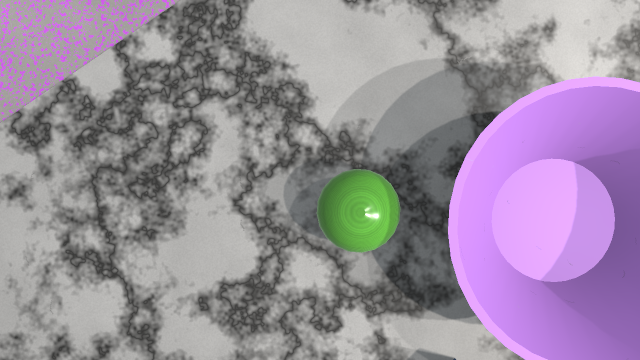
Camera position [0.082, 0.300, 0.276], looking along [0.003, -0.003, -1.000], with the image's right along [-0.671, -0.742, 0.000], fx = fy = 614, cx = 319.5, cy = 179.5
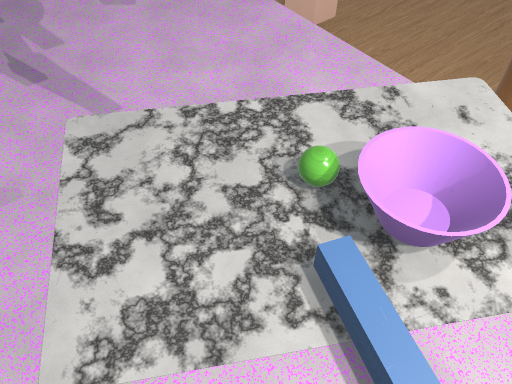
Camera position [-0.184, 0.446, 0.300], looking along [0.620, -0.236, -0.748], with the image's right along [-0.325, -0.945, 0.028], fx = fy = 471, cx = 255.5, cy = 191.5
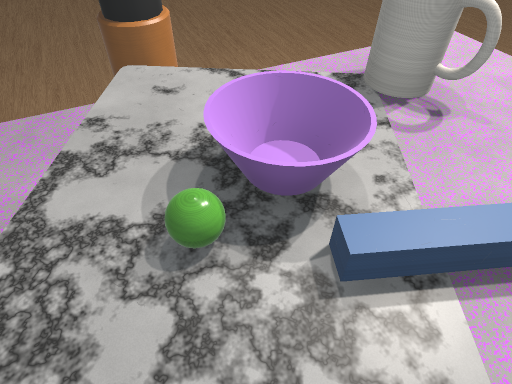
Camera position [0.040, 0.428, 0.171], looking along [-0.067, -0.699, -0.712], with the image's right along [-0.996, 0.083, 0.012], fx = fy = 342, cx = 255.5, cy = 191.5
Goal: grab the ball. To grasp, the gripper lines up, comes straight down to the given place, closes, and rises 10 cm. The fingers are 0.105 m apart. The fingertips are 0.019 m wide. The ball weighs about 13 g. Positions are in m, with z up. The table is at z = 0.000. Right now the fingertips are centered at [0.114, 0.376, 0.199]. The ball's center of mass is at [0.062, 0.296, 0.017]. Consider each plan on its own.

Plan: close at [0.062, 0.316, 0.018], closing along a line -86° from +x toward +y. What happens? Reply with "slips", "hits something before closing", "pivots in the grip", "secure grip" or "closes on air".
secure grip

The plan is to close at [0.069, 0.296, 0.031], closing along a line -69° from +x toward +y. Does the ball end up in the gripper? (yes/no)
no

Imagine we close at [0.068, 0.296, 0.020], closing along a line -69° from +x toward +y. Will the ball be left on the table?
No
